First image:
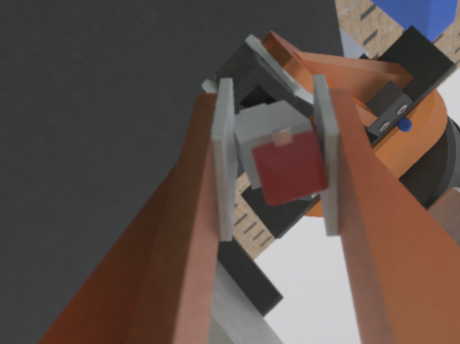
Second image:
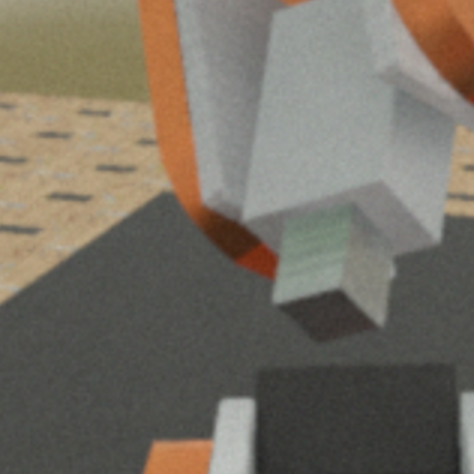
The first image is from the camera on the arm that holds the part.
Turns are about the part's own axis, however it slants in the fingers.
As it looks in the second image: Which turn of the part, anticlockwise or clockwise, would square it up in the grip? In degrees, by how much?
anticlockwise, 13 degrees

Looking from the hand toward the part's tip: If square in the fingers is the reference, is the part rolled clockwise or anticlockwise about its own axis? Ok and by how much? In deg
anticlockwise, 13 degrees
